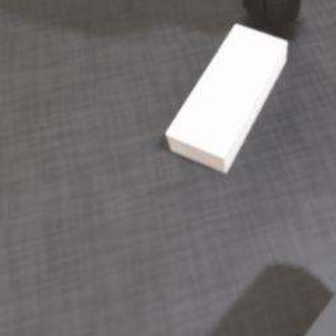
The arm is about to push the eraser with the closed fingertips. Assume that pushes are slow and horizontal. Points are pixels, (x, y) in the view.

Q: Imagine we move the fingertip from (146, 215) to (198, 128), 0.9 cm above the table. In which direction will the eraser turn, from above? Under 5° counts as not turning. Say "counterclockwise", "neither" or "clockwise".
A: neither
